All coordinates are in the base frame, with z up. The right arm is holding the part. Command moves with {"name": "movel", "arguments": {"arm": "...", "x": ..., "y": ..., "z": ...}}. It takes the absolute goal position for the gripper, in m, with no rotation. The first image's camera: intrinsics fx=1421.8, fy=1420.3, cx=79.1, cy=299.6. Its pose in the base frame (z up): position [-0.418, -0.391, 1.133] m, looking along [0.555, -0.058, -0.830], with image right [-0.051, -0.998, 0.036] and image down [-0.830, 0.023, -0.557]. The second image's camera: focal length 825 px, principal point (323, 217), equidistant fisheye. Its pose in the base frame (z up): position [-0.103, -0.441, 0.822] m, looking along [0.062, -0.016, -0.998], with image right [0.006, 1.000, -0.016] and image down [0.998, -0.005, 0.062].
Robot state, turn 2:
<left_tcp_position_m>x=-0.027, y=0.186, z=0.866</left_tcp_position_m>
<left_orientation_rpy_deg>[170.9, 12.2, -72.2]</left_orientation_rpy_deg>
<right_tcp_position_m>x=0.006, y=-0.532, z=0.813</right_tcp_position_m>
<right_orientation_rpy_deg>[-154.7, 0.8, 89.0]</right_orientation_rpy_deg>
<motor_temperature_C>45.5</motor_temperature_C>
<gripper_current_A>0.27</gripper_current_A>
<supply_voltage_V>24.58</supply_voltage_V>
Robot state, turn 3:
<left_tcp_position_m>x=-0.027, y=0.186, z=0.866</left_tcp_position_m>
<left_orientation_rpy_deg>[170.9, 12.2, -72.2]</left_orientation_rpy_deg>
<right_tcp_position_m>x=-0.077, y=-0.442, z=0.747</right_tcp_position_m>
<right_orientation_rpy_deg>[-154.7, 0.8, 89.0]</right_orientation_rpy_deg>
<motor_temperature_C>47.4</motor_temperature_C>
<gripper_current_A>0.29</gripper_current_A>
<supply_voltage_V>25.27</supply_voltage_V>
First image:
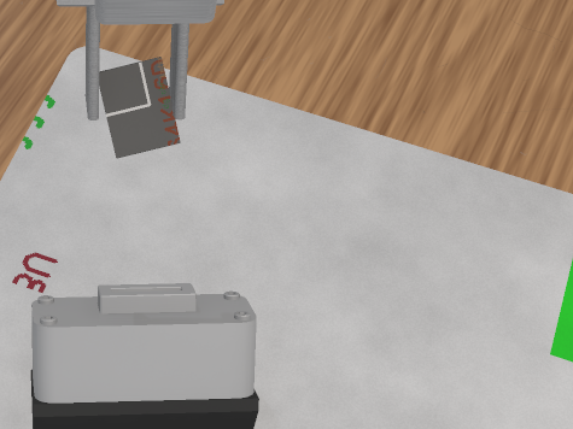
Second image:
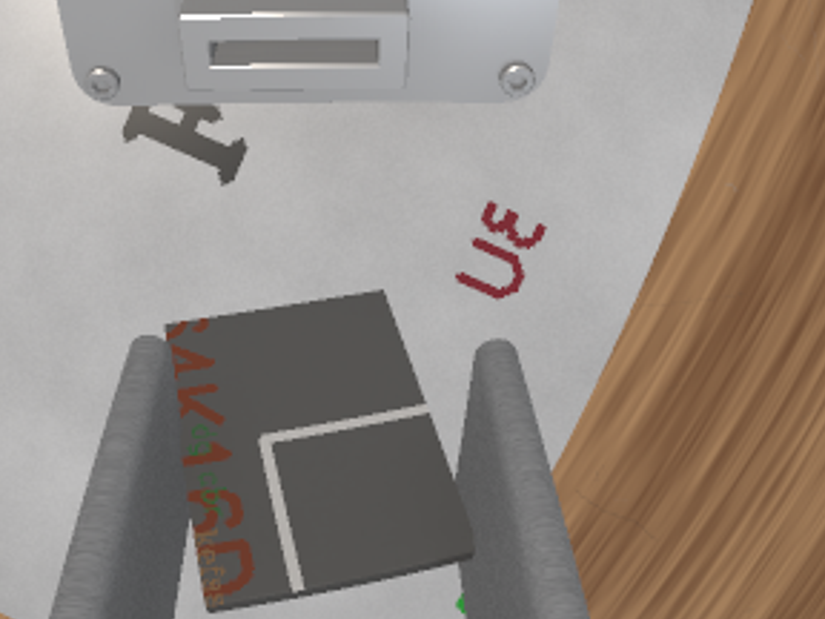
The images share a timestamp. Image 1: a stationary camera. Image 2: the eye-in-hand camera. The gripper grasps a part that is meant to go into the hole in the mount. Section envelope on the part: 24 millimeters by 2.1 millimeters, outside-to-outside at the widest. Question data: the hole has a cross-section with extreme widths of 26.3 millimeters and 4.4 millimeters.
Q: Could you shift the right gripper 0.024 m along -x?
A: {"name": "movel", "arguments": {"arm": "right", "x": -0.101, "y": -0.442, "z": 0.747}}
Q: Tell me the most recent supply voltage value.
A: 25.27 V
